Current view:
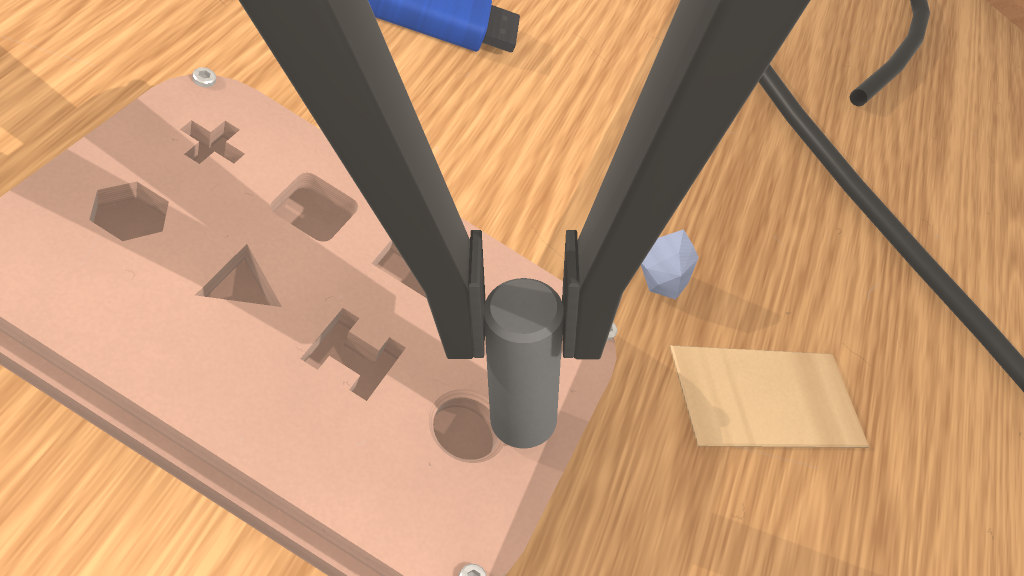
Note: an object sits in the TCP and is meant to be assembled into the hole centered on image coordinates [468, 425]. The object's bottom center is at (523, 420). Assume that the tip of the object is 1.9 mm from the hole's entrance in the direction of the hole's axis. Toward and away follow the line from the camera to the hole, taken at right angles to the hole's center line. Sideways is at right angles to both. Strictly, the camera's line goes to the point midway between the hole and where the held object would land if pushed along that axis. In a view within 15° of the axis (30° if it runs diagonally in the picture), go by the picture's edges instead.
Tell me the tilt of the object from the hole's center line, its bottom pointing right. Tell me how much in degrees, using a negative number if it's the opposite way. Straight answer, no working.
17

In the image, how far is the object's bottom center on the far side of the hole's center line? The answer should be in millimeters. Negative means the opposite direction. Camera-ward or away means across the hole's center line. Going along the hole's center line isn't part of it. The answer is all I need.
6

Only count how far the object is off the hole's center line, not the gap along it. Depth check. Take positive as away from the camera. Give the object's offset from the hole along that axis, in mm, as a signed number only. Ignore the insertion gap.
+6

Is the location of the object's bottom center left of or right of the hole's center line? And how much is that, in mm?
8 mm right

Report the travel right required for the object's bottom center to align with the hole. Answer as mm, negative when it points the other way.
-8

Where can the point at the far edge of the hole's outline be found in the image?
(485, 401)

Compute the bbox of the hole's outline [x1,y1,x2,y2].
[435, 394, 500, 457]

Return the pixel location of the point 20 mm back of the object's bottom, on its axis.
(523, 362)

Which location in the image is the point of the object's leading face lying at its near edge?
(510, 442)

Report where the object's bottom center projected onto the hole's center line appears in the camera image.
(471, 420)

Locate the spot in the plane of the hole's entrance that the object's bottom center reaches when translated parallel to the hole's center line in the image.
(520, 425)
